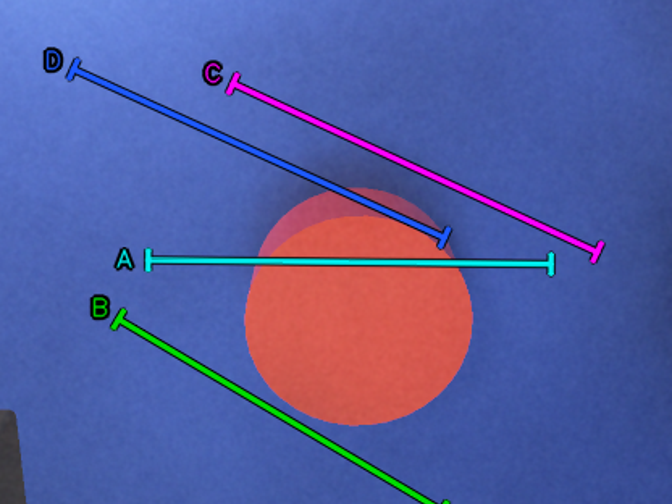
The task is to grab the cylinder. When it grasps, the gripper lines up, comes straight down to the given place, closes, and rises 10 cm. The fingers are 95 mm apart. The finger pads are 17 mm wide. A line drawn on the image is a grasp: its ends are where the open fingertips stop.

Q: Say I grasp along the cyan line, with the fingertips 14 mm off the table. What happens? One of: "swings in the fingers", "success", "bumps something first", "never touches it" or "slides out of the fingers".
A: success
